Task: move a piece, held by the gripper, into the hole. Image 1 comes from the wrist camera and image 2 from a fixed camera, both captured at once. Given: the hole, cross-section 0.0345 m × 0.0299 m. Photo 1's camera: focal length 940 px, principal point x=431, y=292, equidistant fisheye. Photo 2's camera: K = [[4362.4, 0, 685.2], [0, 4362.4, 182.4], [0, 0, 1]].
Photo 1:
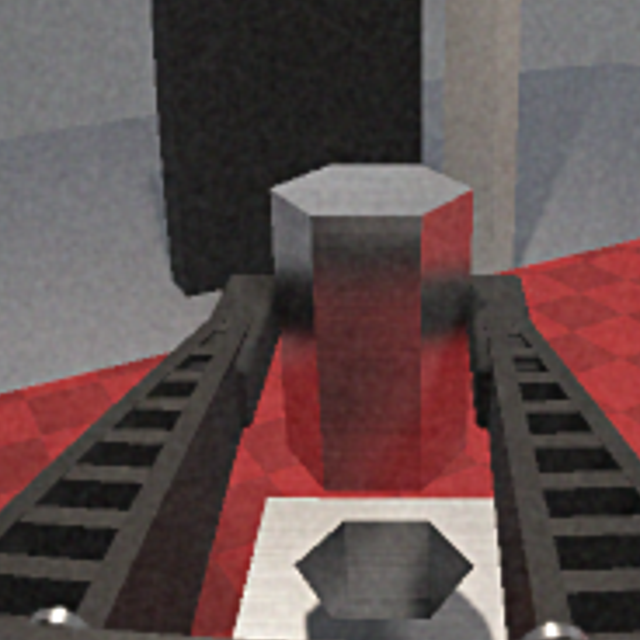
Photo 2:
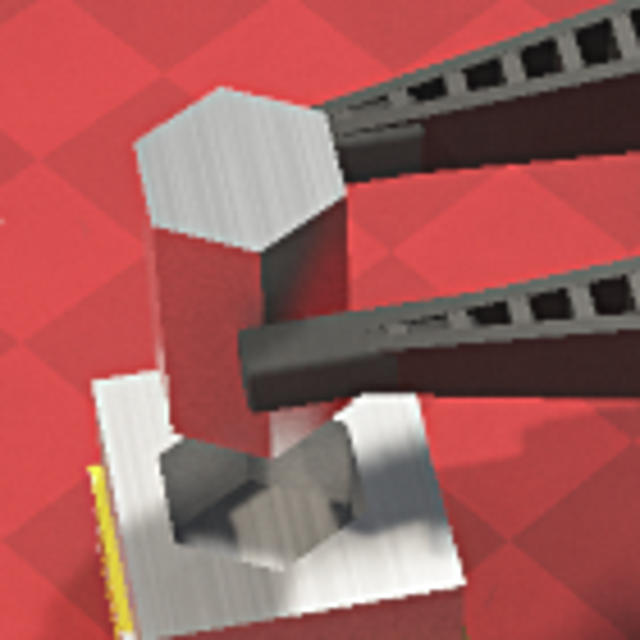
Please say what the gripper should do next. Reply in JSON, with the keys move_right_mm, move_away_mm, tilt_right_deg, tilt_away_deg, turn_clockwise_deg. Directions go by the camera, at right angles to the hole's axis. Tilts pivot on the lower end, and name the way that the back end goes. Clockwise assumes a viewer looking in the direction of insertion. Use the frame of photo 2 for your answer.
{"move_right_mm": 0.2, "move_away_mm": 0.8, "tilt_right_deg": 0, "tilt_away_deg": 0, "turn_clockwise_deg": 0}
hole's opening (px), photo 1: x=383, y=566
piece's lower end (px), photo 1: x=376, y=447
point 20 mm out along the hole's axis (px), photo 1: x=381, y=480
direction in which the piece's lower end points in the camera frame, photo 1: [-0.01, 0.92, 0.38]
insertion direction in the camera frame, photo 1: [-0.01, 0.92, 0.39]
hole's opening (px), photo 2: x=262, y=482
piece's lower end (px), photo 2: x=253, y=377
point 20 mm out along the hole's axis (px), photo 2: x=257, y=401
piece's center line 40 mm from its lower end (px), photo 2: x=241, y=200
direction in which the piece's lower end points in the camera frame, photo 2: [-0.03, 0.66, 0.75]
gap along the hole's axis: 26.8 mm
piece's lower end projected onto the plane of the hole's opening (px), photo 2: x=261, y=486
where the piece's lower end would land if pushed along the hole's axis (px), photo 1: x=380, y=565
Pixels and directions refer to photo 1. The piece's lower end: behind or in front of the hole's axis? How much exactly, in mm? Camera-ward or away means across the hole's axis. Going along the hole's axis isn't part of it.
behind, 0.3 mm
